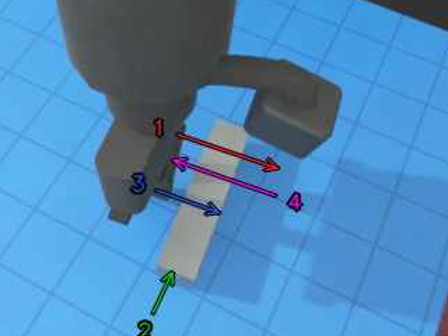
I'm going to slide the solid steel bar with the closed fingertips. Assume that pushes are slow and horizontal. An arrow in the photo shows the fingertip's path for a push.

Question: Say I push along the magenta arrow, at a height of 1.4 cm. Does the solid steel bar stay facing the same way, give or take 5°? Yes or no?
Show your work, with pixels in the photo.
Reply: The push goes from (275, 195) to (174, 160).
In the photo, it goes mostly left.
The center of mass is at (205, 200).
The push's line passes above the center of mass.
Pushing left, above the center of mass, turns it counterclockwise.
Answer: No
